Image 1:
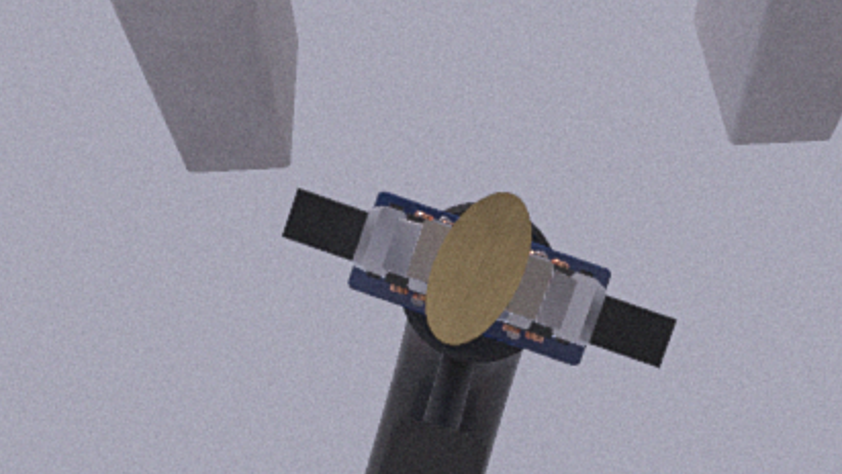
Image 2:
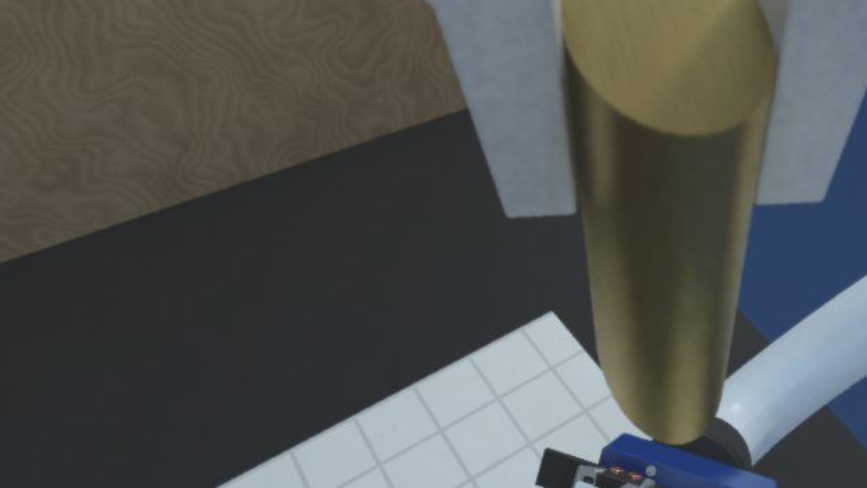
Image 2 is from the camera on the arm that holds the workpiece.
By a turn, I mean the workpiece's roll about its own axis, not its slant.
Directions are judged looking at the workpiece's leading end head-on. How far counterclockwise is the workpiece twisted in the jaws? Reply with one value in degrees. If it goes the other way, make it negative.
-7
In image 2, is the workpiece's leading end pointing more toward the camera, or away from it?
away
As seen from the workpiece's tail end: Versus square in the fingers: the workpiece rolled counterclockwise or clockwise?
counterclockwise
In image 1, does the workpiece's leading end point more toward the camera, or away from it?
toward
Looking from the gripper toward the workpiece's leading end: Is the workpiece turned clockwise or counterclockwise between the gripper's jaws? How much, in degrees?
counterclockwise, 7°
